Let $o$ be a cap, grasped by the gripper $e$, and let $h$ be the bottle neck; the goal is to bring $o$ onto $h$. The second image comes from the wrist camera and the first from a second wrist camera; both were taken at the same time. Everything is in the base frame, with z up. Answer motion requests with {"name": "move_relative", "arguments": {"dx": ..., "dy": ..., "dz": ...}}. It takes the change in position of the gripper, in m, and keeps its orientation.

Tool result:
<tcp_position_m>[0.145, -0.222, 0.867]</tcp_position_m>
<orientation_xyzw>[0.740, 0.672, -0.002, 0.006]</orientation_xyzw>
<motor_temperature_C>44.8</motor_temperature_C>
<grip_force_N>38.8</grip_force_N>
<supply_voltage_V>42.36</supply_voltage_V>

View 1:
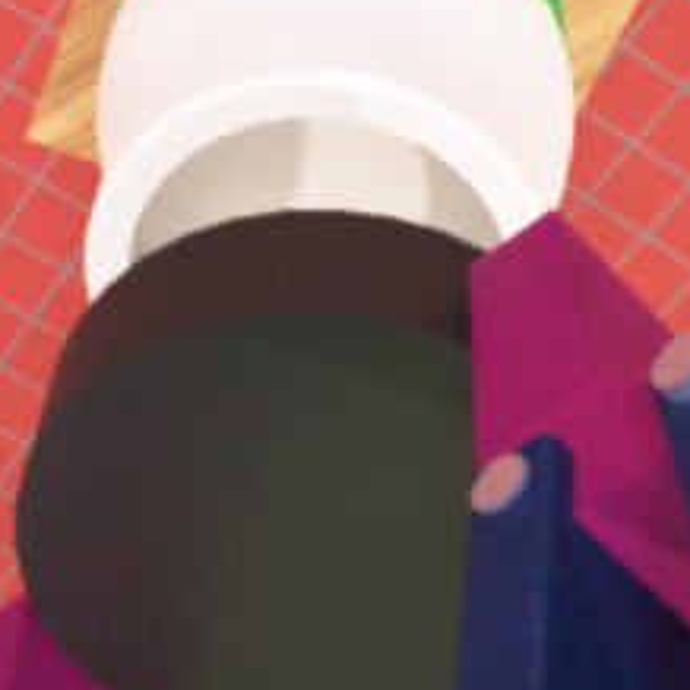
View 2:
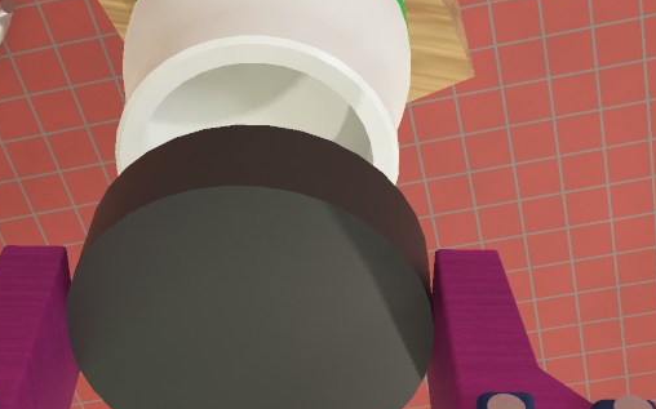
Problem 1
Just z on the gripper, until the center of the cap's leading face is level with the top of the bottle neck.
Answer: {"name": "move_relative", "arguments": {"dx": 0.000, "dy": 0.000, "dz": -0.027}}
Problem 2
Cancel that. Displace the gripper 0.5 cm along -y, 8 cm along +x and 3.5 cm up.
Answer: {"name": "move_relative", "arguments": {"dx": 0.080, "dy": -0.005, "dz": 0.035}}
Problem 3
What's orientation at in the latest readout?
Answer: [0.740, 0.672, -0.002, 0.006]
